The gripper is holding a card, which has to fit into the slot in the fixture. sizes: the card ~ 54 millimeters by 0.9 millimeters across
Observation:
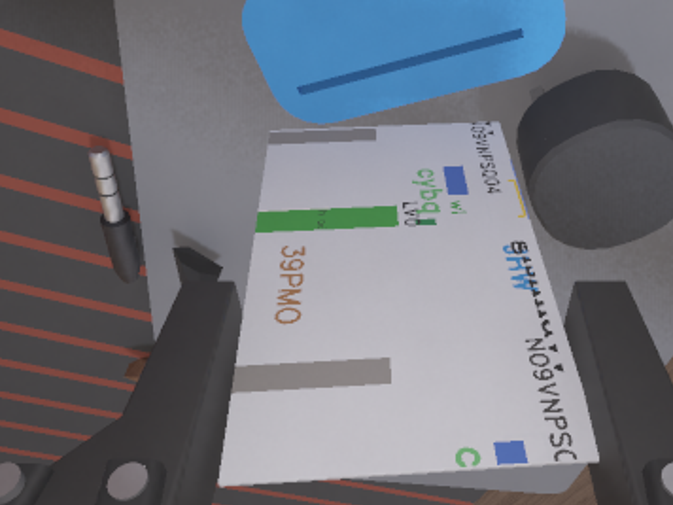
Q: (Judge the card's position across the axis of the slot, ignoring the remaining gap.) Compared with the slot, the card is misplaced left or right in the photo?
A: Left
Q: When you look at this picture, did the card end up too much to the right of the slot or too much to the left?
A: left
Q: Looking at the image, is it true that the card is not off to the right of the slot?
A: Yes
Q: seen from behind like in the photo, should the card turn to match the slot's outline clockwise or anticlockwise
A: anticlockwise
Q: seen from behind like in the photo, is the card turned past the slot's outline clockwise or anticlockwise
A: clockwise
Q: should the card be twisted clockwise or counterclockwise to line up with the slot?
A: counterclockwise
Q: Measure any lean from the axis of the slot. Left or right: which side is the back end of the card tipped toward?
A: Right
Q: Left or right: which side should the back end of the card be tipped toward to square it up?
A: Left
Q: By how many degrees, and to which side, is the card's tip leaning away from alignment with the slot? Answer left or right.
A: 3.3 degrees, left
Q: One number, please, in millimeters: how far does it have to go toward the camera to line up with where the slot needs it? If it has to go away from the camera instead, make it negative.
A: +10.1 mm
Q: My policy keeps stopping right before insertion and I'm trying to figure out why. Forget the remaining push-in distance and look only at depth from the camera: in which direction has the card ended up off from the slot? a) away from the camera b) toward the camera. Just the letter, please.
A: a
